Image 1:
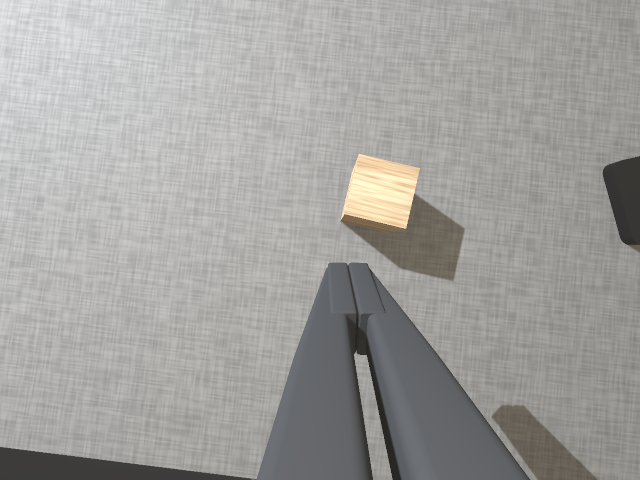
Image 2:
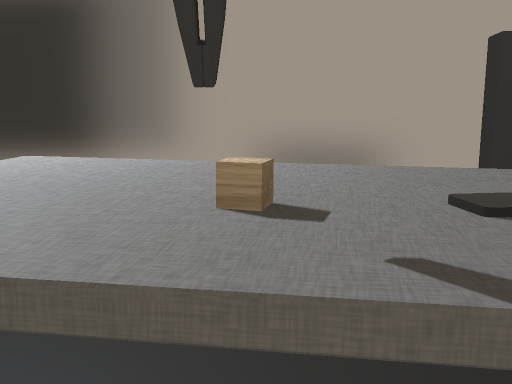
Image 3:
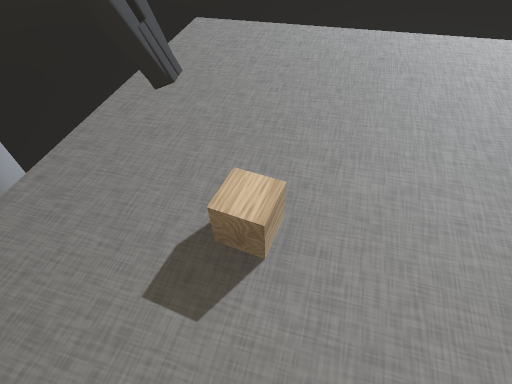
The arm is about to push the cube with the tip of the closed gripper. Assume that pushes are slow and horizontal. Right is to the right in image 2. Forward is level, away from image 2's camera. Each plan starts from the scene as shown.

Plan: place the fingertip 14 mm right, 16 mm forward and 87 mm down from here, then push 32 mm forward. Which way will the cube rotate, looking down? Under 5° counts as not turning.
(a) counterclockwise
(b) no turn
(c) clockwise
c

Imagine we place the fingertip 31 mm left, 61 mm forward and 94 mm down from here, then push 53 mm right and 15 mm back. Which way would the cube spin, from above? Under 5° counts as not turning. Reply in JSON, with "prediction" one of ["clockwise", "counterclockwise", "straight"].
{"prediction": "counterclockwise"}

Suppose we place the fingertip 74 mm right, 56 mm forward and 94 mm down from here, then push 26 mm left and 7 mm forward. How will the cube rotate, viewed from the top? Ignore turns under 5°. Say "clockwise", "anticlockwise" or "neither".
anticlockwise

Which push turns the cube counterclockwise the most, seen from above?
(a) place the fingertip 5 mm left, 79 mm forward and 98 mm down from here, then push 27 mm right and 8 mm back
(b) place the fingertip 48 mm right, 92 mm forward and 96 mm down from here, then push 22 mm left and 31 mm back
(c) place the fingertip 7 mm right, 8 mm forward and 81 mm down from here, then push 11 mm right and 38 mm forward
(b)

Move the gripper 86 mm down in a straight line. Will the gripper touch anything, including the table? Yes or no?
No
